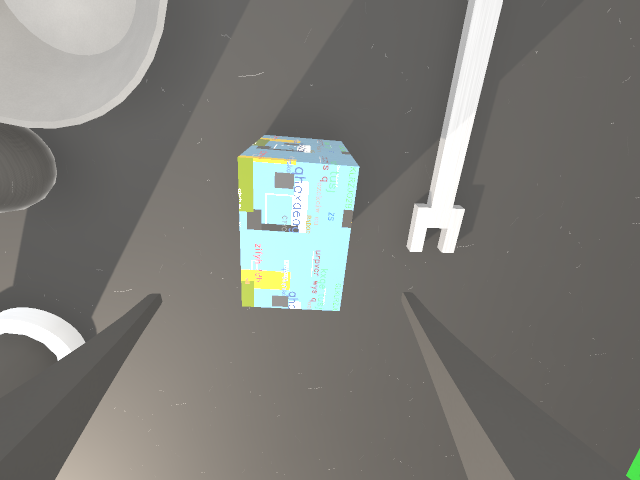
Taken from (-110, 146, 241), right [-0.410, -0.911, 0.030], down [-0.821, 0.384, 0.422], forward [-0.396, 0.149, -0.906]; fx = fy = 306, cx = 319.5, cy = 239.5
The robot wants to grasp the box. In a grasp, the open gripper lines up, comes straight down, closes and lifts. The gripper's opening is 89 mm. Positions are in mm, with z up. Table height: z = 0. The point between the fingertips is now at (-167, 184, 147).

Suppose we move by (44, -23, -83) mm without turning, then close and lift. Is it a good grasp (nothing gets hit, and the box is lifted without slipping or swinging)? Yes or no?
No

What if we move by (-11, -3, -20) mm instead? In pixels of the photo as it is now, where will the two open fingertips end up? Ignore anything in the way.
(203, 285) and (403, 284)

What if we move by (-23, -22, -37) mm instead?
(259, 272) and (436, 272)

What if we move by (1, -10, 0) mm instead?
(184, 285) and (427, 284)

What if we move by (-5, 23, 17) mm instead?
(88, 362) and (354, 359)

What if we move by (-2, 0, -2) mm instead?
(168, 298) and (401, 296)

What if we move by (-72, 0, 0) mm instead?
(257, 414) and (448, 410)

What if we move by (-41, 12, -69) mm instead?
(233, 287) and (373, 286)
